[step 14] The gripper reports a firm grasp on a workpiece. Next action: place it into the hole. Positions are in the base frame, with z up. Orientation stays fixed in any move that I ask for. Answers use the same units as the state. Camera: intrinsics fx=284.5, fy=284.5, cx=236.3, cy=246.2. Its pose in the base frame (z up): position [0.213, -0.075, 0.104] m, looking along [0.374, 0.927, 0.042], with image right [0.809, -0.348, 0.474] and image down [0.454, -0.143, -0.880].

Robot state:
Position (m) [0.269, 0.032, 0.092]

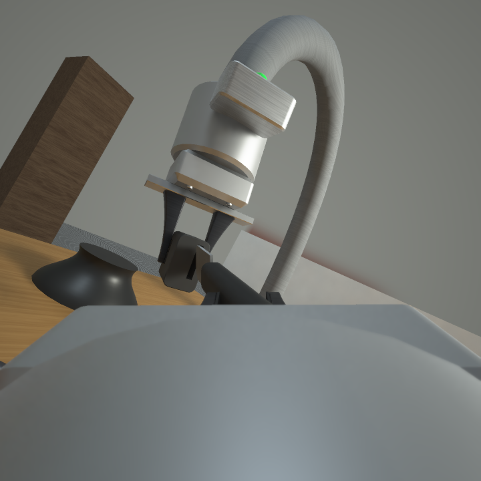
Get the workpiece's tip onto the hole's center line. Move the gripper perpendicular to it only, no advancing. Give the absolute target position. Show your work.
Now at [0.269, 0.032, 0.092]
Move by [0.000, 0.000, -0.002]
x: 0.269 + 0.000 = 0.269
y: 0.032 + 0.000 = 0.032
z: 0.092 - 0.002 = 0.090
Final answer: [0.269, 0.032, 0.090]
